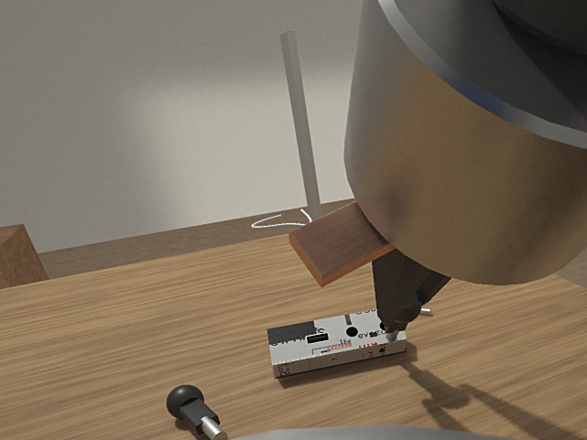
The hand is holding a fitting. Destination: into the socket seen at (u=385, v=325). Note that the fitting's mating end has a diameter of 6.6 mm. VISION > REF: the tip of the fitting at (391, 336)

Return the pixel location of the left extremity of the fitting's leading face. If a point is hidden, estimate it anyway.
(385, 335)
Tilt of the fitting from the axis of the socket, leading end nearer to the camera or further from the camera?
further
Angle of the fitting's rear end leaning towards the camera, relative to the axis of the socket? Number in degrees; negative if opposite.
6
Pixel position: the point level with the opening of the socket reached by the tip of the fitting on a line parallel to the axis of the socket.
(390, 337)
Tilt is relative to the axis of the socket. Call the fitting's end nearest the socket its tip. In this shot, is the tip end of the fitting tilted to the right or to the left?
It's tilted to the left.
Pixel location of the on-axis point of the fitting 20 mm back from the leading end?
(396, 322)
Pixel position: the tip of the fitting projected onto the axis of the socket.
(385, 324)
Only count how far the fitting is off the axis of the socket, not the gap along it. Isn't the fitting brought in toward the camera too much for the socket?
Yes
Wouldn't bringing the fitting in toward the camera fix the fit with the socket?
No
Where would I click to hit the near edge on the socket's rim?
(384, 330)
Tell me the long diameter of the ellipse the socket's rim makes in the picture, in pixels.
12
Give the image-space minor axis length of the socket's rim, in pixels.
10
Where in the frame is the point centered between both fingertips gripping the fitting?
(402, 310)
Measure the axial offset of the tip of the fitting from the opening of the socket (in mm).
2
